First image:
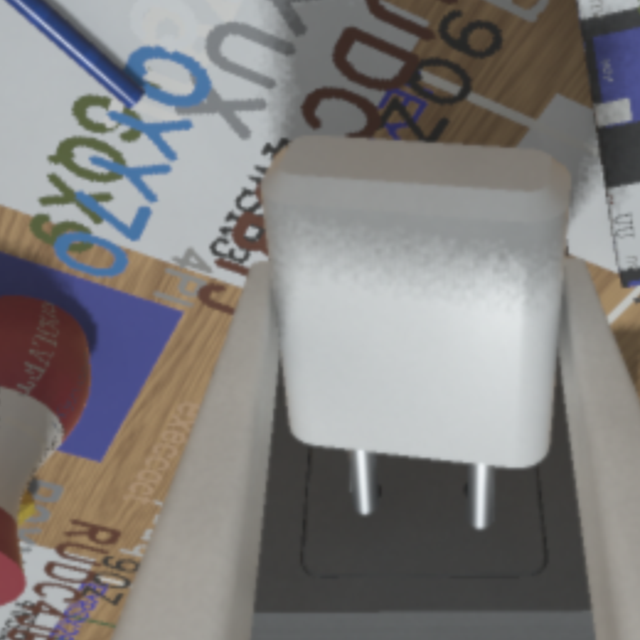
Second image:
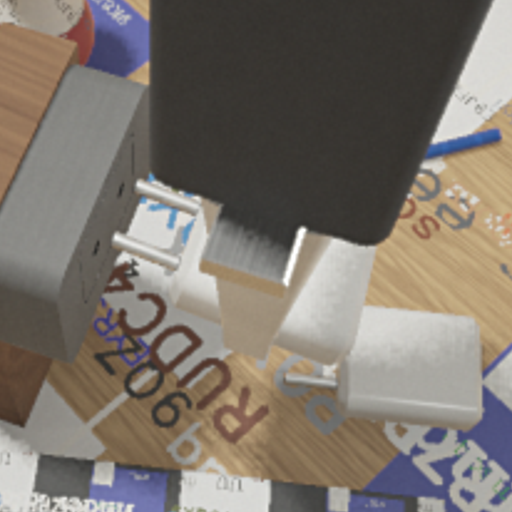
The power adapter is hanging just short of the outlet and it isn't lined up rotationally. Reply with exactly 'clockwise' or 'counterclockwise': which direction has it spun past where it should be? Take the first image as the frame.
clockwise

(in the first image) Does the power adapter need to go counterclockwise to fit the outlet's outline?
Yes

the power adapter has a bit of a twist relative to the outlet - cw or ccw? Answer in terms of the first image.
cw

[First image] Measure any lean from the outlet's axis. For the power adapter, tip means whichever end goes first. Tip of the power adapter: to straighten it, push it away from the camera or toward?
Away

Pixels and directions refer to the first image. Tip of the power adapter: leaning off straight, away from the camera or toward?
Toward

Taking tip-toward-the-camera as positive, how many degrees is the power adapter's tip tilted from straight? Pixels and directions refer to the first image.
8.9 degrees

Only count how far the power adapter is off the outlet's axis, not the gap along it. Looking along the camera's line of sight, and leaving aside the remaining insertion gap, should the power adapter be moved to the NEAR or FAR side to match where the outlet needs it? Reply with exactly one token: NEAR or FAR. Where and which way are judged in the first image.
FAR

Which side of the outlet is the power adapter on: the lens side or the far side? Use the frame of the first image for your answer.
the lens side

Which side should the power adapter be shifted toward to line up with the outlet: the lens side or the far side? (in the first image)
the far side

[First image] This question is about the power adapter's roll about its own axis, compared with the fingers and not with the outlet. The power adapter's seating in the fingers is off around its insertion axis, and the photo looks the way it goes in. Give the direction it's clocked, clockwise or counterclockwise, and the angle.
clockwise, 9.9°

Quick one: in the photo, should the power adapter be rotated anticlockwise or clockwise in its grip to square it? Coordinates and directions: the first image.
It should be rotated anticlockwise in its grip.
